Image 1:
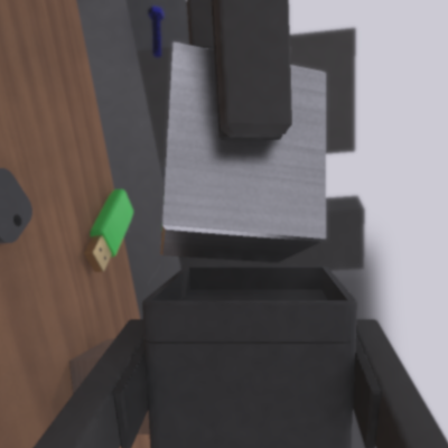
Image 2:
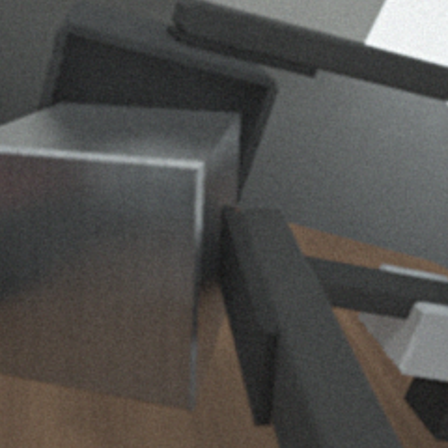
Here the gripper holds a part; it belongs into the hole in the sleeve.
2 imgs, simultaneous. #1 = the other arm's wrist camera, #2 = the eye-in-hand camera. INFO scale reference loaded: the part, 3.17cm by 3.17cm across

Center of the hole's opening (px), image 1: (253, 280)
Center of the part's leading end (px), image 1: (233, 249)
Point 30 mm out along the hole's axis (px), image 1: (252, 148)
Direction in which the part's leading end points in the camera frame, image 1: [-0.02, 0.99, -0.14]
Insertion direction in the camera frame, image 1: [0.00, 0.98, 0.17]
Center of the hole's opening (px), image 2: (140, 155)
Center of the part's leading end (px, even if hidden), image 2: (146, 195)
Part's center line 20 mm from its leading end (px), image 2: (112, 232)
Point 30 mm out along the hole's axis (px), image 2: (148, 224)
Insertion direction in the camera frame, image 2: [0.01, -0.29, 0.96]
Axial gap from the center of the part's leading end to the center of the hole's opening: 7.6 mm
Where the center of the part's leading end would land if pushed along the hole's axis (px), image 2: (144, 180)
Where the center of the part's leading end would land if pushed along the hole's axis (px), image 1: (233, 282)

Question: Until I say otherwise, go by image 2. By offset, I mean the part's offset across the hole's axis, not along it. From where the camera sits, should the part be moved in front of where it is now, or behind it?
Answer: in front

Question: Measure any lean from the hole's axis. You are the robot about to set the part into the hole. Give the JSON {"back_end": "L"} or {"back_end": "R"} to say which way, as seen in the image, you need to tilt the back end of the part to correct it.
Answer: {"back_end": "R"}

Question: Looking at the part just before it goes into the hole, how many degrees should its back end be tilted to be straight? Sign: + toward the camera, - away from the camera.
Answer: -8°

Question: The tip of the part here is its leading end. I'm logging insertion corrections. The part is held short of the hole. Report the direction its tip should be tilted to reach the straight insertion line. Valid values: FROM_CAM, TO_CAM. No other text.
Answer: TO_CAM

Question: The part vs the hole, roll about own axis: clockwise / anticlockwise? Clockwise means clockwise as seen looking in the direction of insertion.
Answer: Anticlockwise
